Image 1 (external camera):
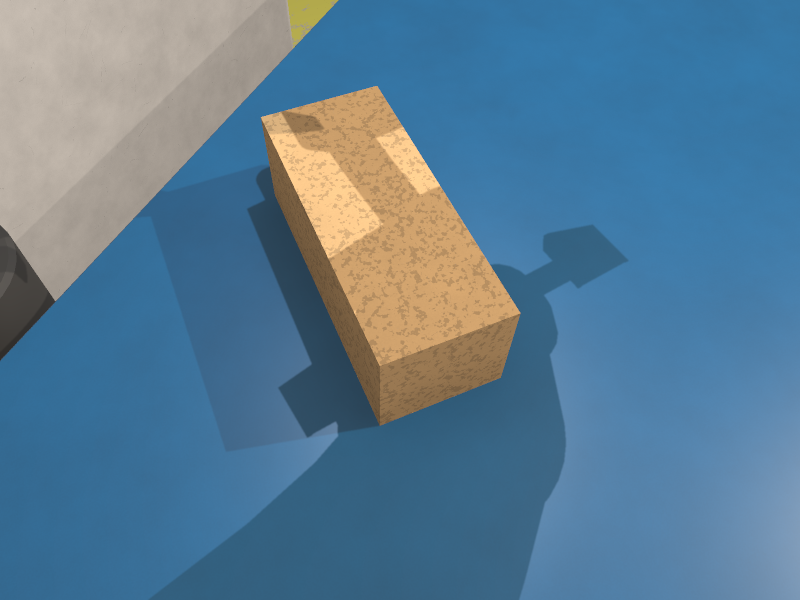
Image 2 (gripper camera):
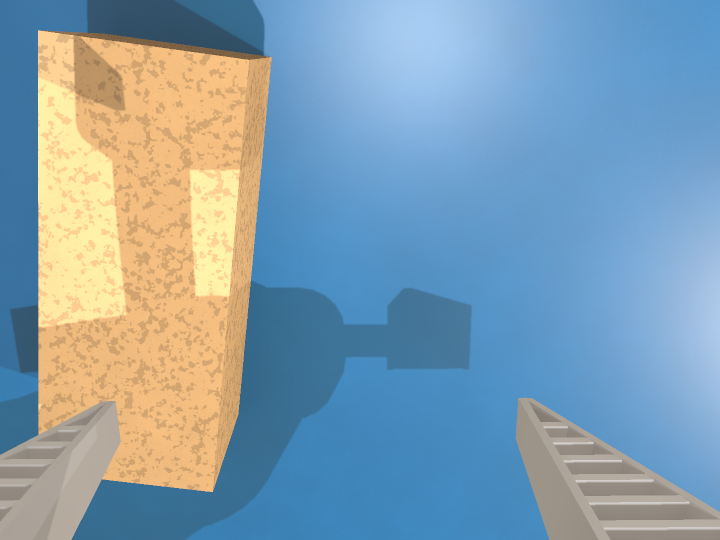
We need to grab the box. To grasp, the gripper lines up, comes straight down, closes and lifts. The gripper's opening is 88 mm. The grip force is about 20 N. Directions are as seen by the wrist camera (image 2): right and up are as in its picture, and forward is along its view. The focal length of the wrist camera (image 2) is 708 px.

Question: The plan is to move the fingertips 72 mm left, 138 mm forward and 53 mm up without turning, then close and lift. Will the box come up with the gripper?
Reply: Yes

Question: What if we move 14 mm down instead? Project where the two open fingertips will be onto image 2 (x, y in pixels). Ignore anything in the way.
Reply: (118, 485) and (516, 482)

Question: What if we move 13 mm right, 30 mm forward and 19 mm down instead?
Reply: (205, 469) and (539, 466)

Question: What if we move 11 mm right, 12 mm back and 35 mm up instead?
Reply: (153, 262) and (584, 259)

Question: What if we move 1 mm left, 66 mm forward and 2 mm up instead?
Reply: (185, 369) and (465, 367)
